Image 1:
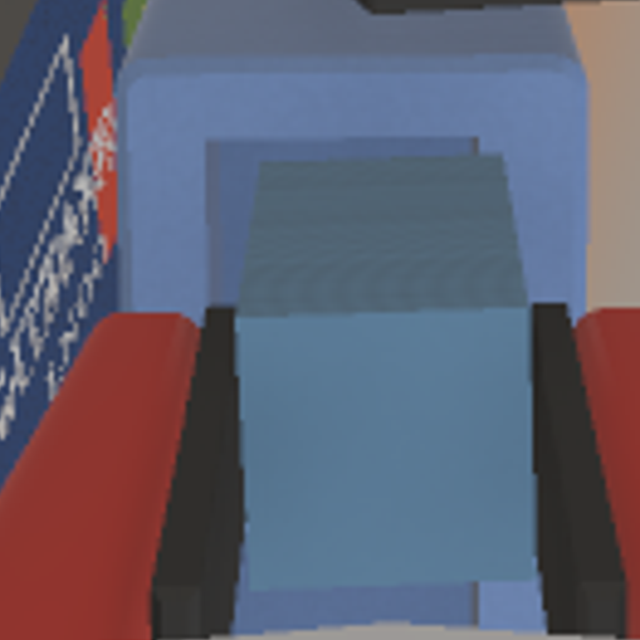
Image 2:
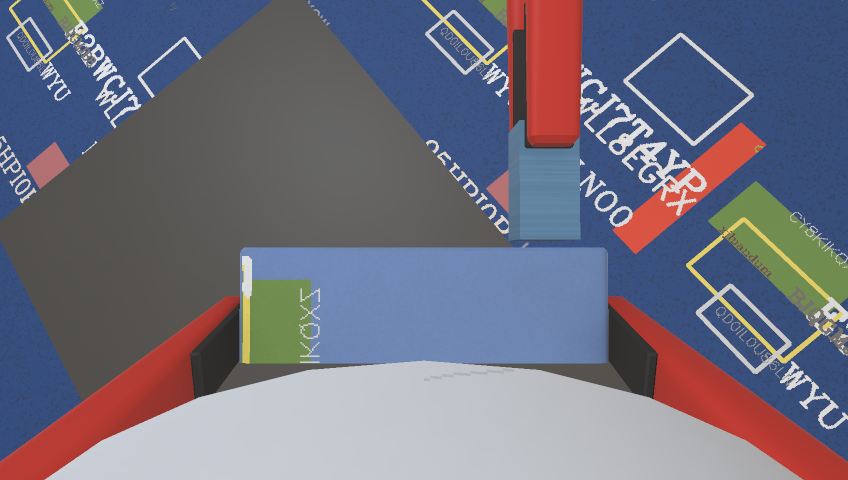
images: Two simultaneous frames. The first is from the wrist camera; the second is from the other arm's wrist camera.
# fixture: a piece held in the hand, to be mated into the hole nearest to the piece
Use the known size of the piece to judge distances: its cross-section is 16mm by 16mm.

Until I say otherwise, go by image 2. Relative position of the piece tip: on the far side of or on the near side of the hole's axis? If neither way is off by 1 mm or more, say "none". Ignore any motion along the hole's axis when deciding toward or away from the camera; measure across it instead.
Near side

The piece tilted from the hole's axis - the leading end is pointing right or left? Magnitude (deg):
0°

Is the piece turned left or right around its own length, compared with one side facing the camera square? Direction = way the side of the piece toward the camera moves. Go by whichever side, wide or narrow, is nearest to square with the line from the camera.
Right
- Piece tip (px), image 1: x=386, y=273
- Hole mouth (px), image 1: x=342, y=268
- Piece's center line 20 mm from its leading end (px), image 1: x=387, y=378
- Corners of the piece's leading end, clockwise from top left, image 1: x=260, y=162, x=503, y=153, x=509, y=382, x=271, y=391
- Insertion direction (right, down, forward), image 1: [-0.01, -0.24, 0.97]
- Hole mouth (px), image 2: x=539, y=248
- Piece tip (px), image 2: x=542, y=240
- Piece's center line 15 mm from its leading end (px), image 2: x=542, y=186
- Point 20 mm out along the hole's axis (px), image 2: x=538, y=177
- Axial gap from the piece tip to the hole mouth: 2.2 mm
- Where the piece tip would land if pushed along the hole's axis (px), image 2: x=542, y=248
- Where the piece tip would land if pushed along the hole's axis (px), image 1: x=386, y=263
